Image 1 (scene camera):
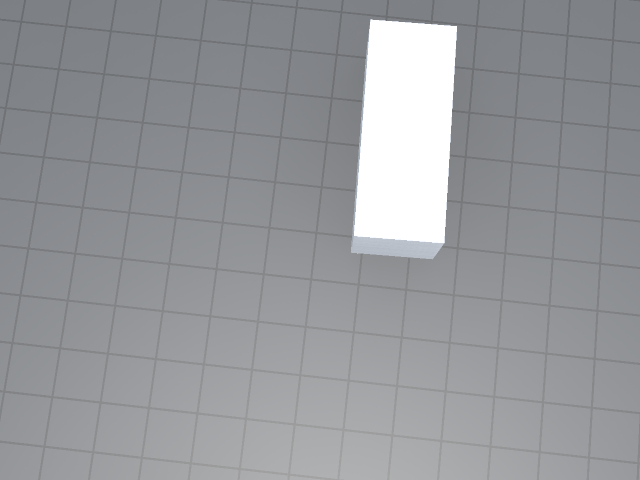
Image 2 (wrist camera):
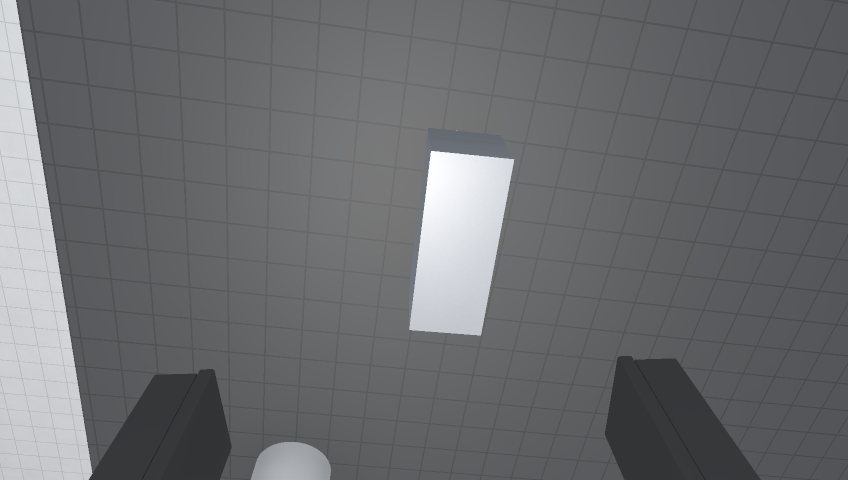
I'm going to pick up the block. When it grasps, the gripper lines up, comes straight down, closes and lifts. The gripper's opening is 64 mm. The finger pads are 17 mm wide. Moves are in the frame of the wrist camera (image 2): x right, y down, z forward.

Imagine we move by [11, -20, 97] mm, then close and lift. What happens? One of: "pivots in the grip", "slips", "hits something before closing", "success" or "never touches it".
never touches it

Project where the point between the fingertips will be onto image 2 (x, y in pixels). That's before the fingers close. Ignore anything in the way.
[452, 259]
